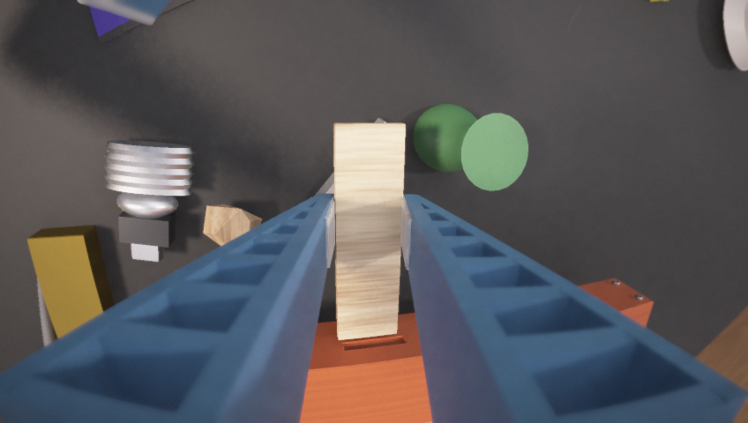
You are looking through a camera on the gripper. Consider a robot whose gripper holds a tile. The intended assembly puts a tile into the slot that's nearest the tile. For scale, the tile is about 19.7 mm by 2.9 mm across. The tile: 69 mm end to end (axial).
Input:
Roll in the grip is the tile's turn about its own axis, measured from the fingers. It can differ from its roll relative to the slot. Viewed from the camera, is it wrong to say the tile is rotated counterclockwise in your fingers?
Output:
No

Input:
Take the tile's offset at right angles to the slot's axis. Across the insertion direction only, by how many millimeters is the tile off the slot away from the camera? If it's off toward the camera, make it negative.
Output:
+1.5 mm

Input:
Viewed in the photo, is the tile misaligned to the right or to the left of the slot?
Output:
Left

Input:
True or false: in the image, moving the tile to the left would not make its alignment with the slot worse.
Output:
False
